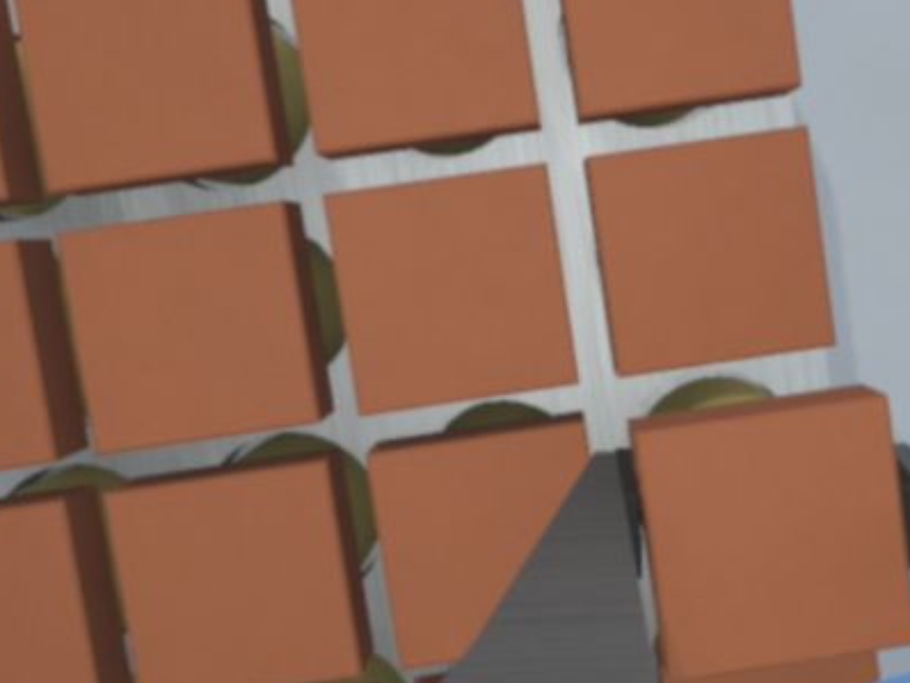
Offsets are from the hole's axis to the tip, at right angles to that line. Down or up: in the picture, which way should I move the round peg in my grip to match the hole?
down
